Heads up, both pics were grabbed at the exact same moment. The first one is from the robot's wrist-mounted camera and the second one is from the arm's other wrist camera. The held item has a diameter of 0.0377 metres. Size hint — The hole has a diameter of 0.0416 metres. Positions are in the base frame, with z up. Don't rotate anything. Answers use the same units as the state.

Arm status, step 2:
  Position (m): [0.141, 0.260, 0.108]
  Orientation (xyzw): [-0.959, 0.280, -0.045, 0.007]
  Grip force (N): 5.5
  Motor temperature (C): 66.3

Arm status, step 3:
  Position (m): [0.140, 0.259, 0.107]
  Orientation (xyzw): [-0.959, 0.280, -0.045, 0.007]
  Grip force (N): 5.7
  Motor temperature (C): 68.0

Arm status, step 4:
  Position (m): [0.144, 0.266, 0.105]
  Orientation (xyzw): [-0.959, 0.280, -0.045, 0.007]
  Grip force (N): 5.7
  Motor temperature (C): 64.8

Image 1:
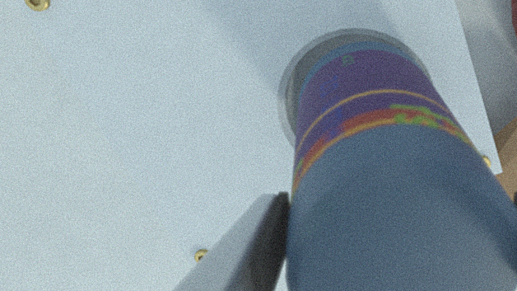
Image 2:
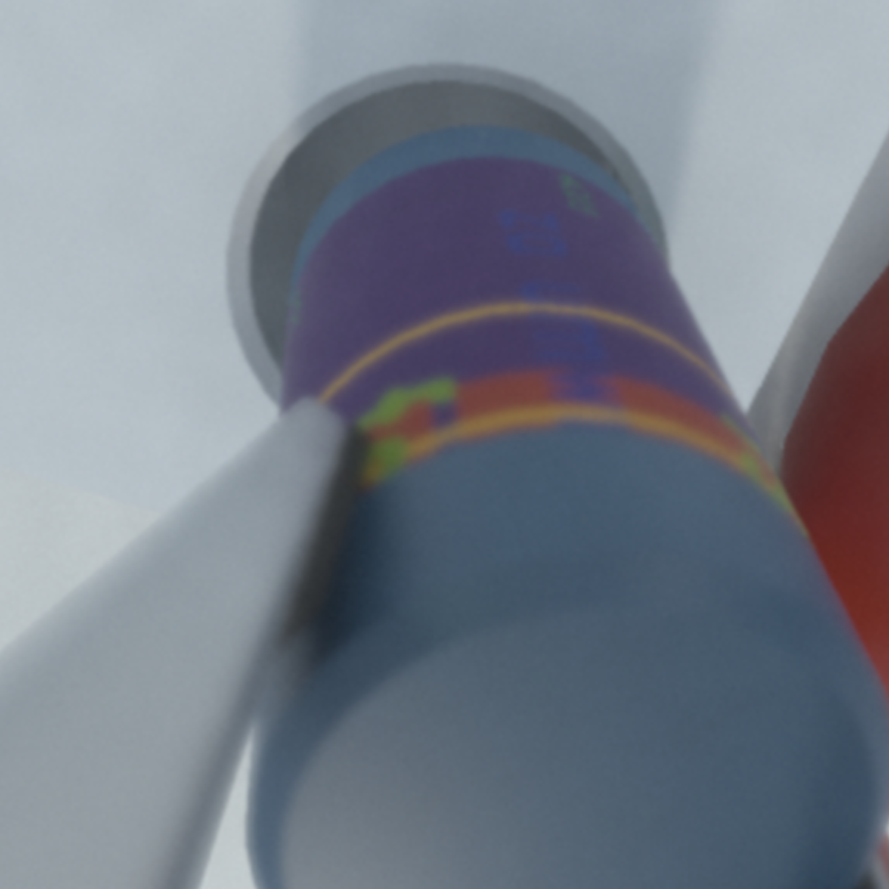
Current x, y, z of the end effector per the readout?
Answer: [0.144, 0.266, 0.105]
